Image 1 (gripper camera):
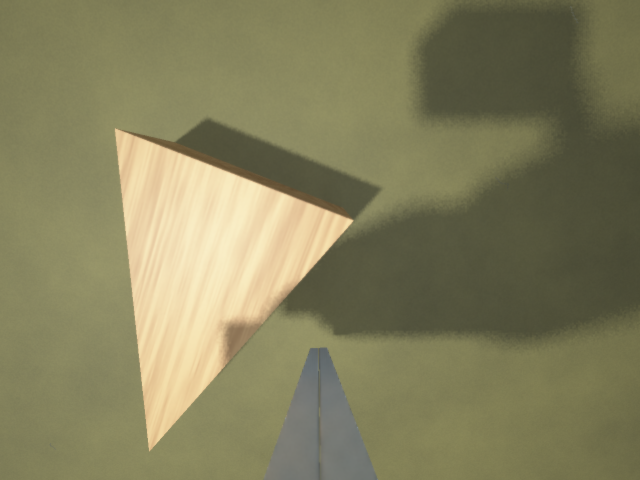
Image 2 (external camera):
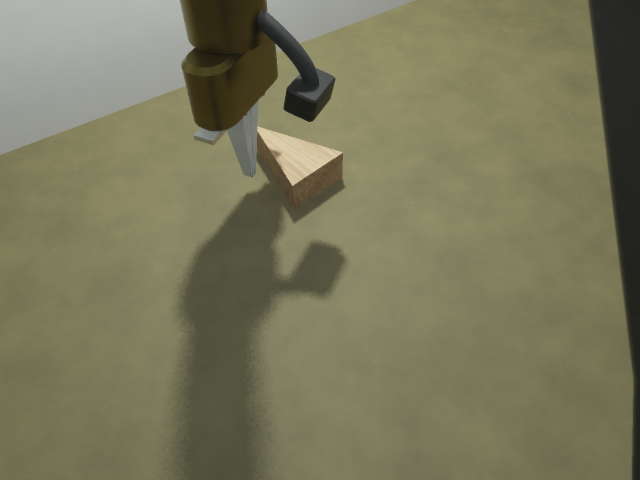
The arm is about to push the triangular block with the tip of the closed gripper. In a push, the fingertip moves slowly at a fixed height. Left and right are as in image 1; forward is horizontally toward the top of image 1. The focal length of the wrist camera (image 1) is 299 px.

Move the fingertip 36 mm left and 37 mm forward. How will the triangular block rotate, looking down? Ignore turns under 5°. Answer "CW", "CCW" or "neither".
neither

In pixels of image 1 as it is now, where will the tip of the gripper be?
[220, 268]
